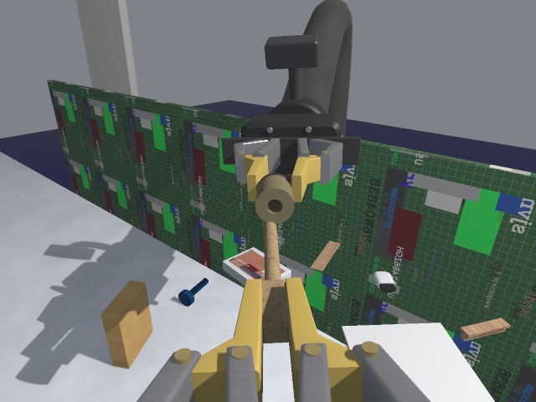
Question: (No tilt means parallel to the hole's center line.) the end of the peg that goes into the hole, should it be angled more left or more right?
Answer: right
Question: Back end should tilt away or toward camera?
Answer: toward
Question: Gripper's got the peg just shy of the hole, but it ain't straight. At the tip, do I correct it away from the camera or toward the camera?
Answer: Away
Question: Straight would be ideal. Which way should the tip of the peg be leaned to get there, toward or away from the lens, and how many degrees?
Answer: Away from the lens, 5°
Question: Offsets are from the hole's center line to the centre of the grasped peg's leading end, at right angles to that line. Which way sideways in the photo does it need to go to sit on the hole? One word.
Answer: right
